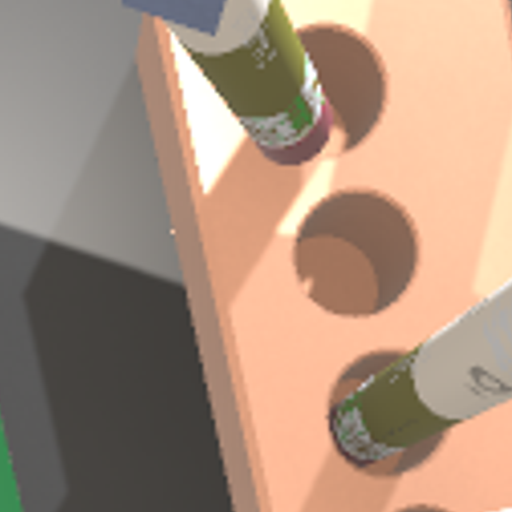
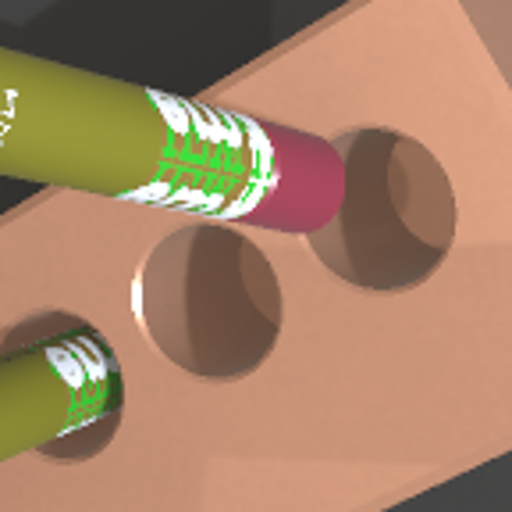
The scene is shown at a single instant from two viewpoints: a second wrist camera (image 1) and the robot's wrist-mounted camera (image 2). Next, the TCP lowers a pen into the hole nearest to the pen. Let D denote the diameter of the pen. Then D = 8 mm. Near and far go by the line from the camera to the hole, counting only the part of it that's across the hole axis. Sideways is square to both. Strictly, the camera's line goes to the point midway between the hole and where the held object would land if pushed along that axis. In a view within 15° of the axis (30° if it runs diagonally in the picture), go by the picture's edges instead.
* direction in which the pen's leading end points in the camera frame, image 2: [0.65, 0.21, 0.73]
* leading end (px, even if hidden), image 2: [306, 184]
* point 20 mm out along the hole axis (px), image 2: [273, 243]
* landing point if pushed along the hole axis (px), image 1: [290, 131]
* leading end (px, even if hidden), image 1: [293, 126]
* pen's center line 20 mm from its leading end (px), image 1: [269, 85]
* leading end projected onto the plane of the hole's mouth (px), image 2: [315, 182]
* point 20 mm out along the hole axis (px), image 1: [358, 26]
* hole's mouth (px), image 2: [372, 209]

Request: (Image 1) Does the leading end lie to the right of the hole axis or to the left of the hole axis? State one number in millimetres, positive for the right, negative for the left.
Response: -0.9

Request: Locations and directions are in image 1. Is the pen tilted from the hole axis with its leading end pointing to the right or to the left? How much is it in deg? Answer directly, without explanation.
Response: right, 10°

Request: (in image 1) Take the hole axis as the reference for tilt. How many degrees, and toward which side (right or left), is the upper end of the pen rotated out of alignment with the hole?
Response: 10° to the left

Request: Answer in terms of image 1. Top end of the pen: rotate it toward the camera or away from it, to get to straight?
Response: Away

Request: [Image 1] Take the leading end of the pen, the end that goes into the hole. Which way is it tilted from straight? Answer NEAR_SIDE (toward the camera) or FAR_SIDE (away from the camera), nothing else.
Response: FAR_SIDE
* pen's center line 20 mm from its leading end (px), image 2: [165, 150]
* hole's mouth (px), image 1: [323, 91]

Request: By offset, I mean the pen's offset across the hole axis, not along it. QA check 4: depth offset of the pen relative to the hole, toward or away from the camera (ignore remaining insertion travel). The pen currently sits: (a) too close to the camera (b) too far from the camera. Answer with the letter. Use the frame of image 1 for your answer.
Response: a

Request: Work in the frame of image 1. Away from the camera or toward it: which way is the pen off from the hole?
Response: toward
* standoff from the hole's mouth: 1.9 mm
